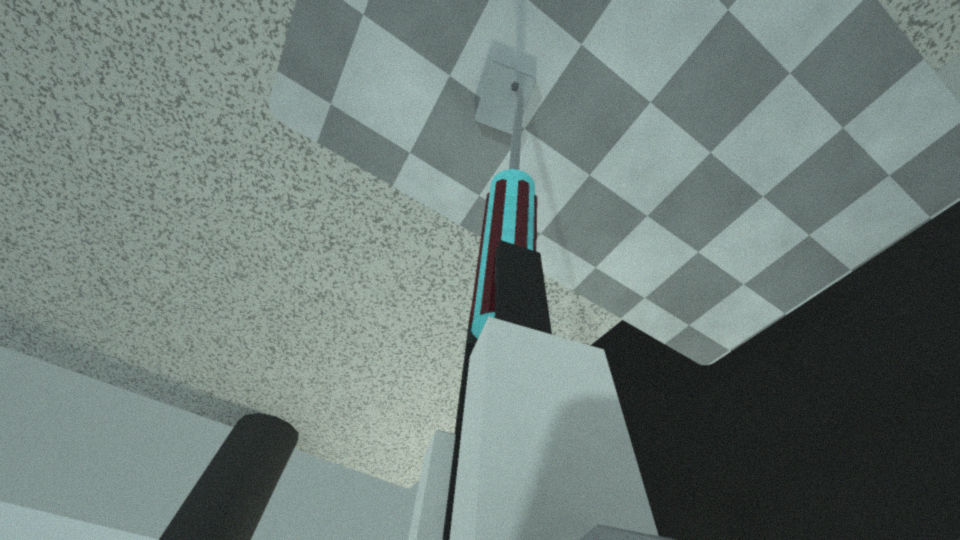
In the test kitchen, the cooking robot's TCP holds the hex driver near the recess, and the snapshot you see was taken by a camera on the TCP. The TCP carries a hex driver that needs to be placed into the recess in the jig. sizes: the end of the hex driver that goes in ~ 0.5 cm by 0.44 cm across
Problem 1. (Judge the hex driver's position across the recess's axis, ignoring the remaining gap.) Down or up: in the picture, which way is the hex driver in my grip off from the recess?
down

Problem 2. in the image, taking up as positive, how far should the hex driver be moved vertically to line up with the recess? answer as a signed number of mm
+2.1 mm

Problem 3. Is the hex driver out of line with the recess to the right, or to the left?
right

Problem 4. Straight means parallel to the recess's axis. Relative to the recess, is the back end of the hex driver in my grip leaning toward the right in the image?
No

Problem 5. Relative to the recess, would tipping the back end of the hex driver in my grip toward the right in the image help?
Yes

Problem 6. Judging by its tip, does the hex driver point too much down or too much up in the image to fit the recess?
up

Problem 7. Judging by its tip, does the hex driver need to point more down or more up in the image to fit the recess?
down
